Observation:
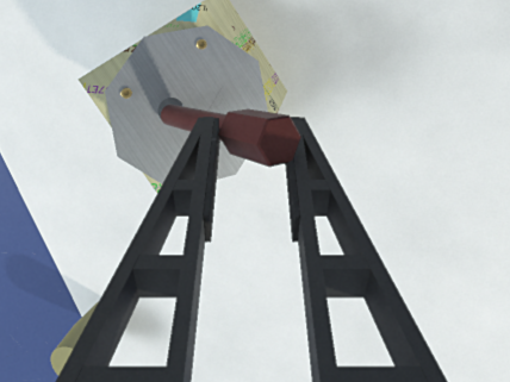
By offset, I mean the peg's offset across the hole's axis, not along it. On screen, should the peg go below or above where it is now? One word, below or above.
above

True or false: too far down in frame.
True

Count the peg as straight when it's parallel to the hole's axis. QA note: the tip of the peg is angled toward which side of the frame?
Left

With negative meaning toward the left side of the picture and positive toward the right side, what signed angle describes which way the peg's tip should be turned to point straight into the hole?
+19.1°
